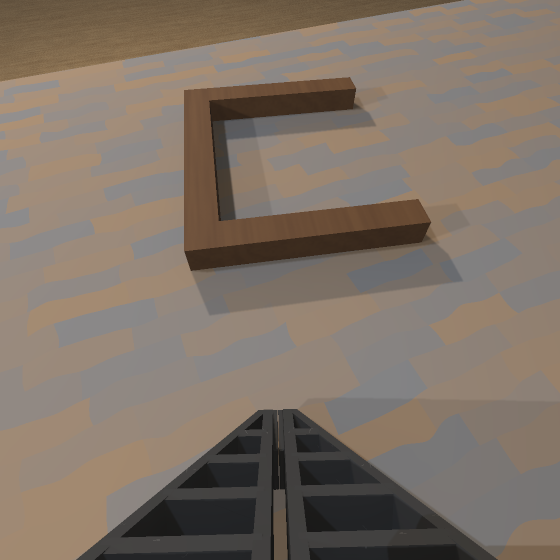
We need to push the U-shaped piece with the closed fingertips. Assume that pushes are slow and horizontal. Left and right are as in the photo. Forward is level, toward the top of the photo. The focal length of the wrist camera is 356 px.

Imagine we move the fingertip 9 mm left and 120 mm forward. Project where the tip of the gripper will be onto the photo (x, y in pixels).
(261, 182)

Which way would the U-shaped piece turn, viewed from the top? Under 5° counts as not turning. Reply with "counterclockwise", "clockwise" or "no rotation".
no rotation

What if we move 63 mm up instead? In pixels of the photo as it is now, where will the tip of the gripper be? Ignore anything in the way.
(276, 338)
